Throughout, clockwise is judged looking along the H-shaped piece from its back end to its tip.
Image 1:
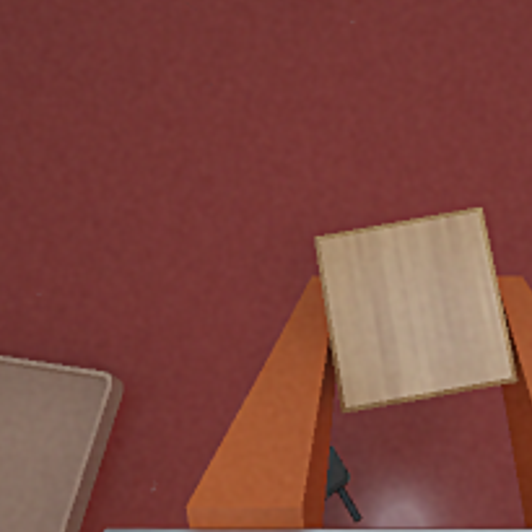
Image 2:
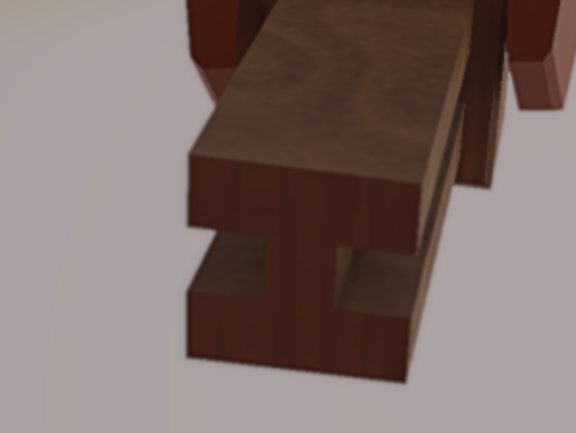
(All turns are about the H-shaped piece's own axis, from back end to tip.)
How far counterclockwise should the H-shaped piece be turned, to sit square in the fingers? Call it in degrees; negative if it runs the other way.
-10.1
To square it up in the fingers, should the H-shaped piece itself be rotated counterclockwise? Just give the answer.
No
